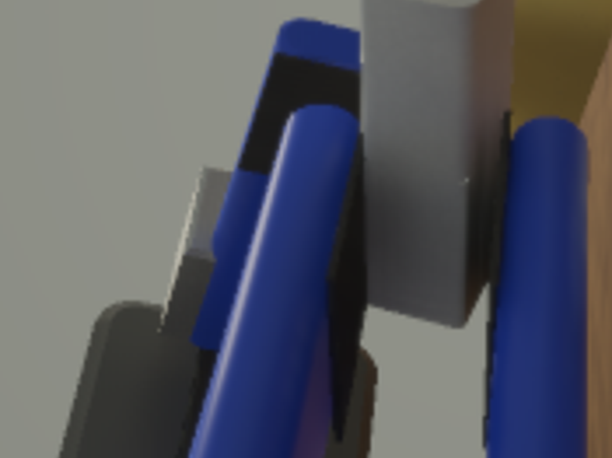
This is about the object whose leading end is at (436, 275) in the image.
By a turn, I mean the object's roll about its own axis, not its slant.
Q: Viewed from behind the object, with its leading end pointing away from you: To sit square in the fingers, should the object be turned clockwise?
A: no
